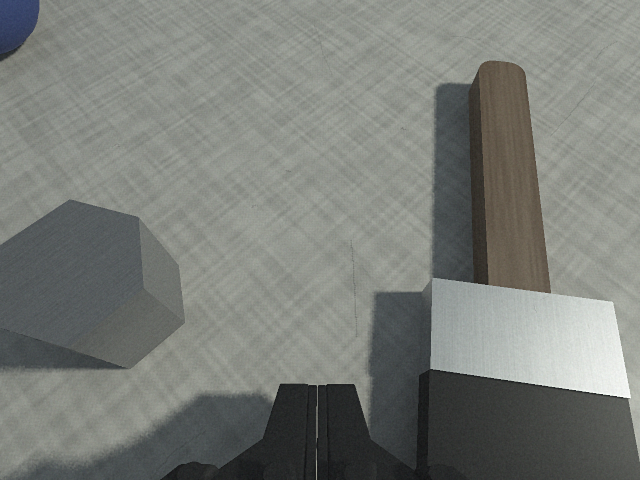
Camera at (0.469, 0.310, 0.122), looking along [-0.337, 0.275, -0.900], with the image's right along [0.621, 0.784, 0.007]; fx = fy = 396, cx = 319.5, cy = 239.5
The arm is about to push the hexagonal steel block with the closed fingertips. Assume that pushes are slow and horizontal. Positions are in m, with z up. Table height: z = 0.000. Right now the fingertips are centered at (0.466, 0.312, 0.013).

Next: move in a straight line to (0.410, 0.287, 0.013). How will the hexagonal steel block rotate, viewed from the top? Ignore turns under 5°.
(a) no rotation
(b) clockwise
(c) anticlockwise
a

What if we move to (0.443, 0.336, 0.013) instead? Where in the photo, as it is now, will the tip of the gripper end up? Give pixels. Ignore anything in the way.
(332, 288)

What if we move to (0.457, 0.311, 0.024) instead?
(288, 382)
